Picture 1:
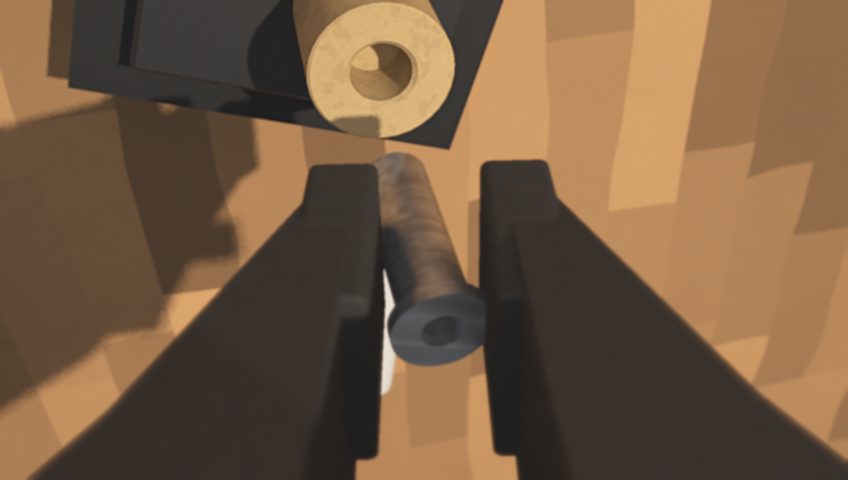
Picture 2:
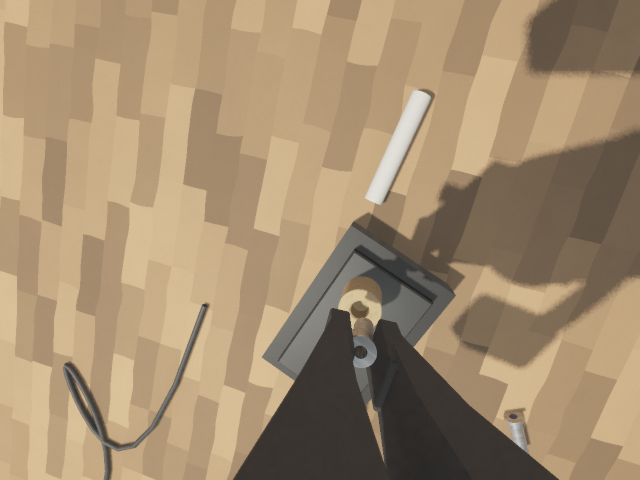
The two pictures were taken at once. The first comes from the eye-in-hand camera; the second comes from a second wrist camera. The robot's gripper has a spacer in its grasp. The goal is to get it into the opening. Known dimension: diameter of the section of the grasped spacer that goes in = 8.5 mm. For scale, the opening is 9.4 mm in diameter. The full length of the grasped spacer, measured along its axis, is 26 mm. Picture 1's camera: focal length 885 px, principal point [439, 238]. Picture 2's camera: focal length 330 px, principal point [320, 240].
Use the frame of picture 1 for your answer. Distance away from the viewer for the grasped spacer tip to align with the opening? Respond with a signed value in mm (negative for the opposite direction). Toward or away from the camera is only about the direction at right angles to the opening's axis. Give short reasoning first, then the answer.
Picture 1: leading end at [393, 178], opening at [382, 74]
Picture 2: leading end at [363, 327], opening at [359, 310]
Let g be the gap along the axis, d the offset away from picture 1's camera, and s the offset to the right in picture 1
s ≈ -3.0 mm
In picture 1 it looks 12.8 mm out along the axis: 0.48 g + 0.88 d + 0.02 s = 12.8
In picture 2 it looks 6.7 mm out along the axis: 0.37 g - 0.92 d + 0.1 s = 6.7
Solving: g = 23.5 mm, d = 1.8 mm
So: -1.8

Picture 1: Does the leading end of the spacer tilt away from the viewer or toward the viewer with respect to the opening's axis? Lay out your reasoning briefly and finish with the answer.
If it were straight, the spacer would be seen about 35° from end-on
It's seen about 40° from end-on
Its tail end leans 40 - 35 = 5° away from the viewer, so its leading end points toward the viewer
So: toward
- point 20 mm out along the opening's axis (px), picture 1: [407, 145]
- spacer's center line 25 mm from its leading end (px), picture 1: [439, 321]
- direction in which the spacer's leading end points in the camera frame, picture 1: [-0.23, -0.67, 0.71]
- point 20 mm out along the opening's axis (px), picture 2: [357, 327]
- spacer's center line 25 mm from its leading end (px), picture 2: [360, 350]
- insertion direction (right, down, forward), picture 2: [0.18, -0.17, 0.97]
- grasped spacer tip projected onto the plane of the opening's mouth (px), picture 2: [365, 307]
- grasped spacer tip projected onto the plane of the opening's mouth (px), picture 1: [366, 92]

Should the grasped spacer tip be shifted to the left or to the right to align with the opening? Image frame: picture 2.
left

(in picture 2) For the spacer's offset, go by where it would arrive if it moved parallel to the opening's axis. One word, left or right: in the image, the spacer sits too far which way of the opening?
right
